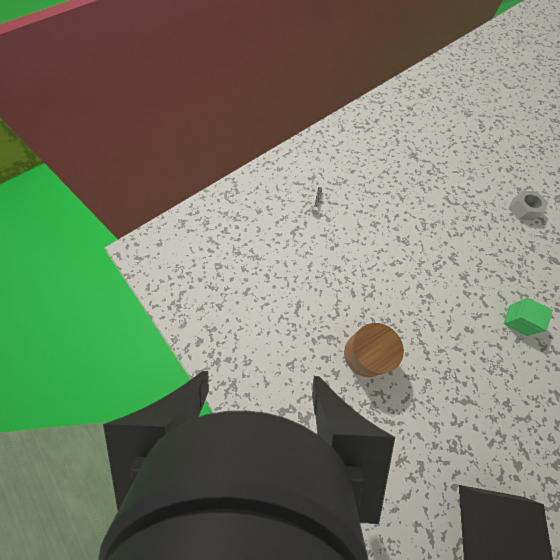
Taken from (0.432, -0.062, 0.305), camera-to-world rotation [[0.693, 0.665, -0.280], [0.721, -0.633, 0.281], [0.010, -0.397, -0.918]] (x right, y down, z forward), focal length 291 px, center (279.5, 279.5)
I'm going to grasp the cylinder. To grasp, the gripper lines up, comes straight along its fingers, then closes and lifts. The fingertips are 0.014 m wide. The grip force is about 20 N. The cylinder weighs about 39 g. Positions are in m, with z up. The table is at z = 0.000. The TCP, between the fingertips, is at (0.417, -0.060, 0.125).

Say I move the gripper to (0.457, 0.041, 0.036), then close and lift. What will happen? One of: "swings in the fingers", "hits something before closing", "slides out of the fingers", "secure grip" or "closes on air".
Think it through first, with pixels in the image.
Open fingertips: (343, 341) and (409, 344)
Their height above the table: 0.036 m
Way in: clear.
The fingers overlap it by 0.011 m from their tips.
Width at the pads: 0.044 m
Once gripped, the pads press on it head-on.
Weight: about 39 g
Center of mass: (371, 350)
The pads can hold that.
Answer: secure grip
